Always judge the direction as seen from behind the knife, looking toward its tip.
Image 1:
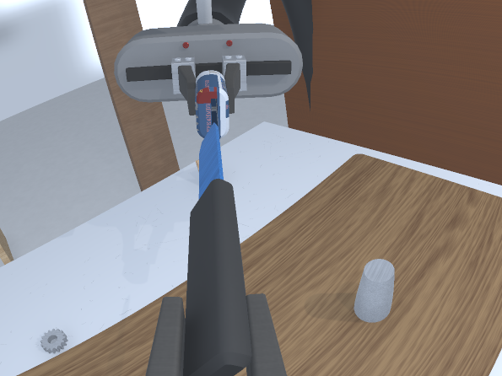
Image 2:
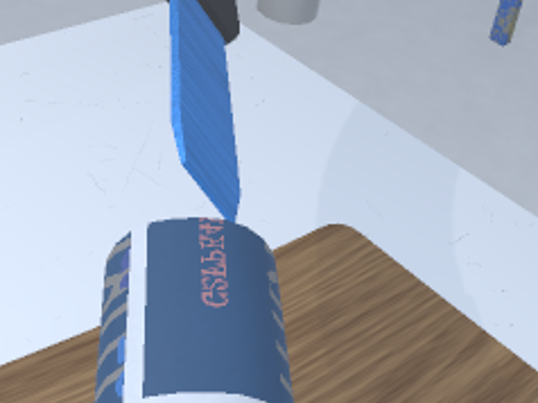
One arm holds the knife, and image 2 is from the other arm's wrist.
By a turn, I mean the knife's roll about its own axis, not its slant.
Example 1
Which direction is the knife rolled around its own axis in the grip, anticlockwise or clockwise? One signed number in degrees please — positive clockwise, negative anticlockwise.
31
